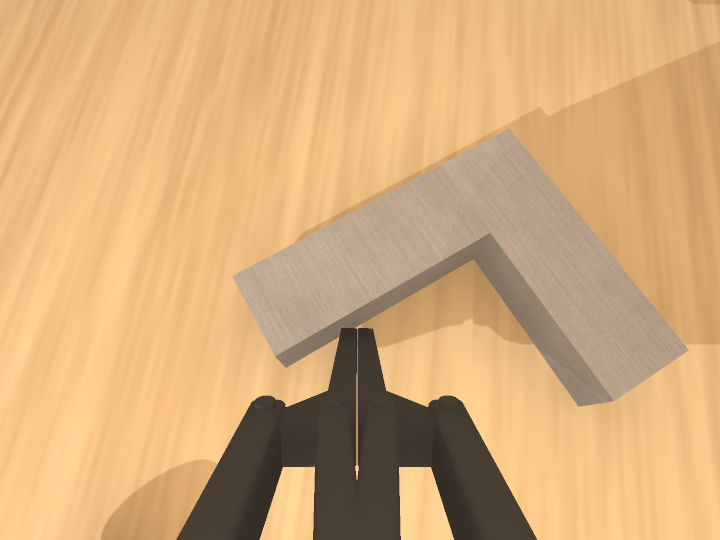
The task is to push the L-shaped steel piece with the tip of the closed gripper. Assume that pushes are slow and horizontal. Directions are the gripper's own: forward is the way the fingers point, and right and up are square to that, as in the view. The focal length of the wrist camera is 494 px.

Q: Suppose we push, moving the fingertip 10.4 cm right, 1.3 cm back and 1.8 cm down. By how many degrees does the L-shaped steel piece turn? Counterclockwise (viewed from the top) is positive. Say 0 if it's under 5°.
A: 9
